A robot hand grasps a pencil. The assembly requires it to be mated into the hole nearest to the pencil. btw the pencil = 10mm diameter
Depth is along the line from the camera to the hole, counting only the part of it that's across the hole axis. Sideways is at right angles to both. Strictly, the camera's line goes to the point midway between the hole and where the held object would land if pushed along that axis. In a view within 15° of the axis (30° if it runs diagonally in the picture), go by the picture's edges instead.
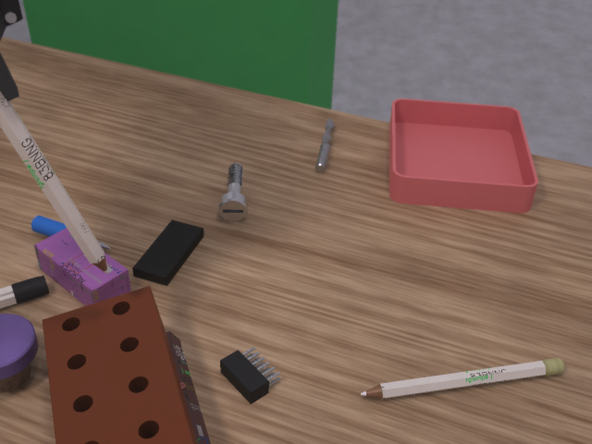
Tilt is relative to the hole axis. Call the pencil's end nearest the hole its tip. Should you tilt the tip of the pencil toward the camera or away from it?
away

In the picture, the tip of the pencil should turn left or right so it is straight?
left

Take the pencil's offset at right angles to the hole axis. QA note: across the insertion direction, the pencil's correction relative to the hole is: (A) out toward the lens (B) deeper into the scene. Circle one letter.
B
